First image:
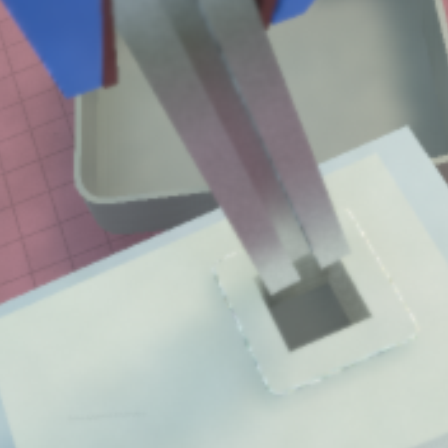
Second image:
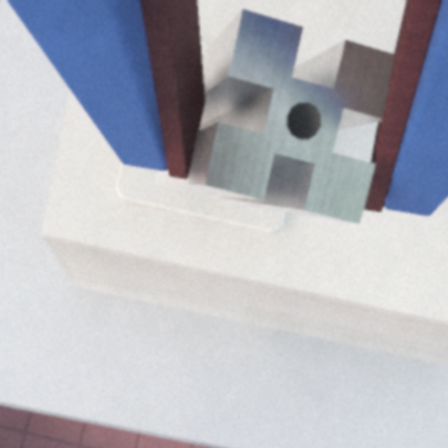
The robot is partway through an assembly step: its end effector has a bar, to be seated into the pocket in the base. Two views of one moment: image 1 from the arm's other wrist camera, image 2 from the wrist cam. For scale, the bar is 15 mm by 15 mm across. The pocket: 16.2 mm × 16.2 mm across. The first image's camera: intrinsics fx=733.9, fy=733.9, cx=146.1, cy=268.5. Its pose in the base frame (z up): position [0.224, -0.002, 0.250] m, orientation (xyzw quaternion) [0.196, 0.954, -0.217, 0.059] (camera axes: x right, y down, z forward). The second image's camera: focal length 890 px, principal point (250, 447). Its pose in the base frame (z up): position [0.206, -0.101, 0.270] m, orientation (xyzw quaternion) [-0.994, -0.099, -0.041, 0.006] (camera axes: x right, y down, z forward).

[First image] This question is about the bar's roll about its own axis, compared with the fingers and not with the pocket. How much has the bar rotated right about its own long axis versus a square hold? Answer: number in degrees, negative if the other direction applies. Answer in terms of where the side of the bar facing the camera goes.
-4

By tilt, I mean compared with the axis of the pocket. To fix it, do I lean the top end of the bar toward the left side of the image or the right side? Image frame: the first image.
Right side

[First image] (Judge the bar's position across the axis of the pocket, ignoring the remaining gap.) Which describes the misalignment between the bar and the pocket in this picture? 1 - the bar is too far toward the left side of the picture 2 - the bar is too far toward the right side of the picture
1

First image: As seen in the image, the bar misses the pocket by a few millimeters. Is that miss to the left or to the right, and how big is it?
To the left, 2.9 mm

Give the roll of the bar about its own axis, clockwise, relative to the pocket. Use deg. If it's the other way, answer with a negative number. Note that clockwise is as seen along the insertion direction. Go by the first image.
0

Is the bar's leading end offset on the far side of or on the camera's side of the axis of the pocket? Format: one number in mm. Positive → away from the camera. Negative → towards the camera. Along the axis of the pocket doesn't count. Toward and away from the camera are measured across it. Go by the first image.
5.6

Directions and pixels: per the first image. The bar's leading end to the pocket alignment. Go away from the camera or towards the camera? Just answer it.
Towards

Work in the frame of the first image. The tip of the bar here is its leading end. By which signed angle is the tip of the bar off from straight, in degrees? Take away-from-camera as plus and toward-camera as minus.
-11°

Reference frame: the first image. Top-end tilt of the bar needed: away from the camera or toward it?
The top end needs tilting 11° toward the camera.

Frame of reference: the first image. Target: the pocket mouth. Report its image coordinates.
(310, 296)

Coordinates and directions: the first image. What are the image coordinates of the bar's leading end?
(293, 243)

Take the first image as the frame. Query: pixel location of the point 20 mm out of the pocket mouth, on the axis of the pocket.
(311, 252)

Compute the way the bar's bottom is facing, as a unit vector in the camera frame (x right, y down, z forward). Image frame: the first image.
[0.42, 0.53, 0.74]

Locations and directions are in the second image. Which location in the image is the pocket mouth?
(214, 132)

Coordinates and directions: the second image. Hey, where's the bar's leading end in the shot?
(211, 146)

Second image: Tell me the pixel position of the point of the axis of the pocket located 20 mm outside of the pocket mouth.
(220, 83)

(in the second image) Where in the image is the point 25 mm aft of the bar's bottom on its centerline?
(237, 139)

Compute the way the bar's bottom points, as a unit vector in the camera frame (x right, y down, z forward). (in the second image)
[-0.17, -0.28, 0.94]

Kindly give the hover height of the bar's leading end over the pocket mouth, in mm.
11.2

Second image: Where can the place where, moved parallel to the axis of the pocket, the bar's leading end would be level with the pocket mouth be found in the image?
(209, 168)

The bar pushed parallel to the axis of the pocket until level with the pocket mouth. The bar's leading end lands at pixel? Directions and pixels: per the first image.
(294, 268)

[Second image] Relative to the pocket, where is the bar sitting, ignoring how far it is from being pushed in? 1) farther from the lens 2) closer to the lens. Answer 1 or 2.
2

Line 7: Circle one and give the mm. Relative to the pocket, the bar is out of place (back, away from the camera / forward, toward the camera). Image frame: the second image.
Forward, toward the camera, 6.3 mm

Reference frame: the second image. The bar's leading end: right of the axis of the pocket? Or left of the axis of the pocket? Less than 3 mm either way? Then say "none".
none
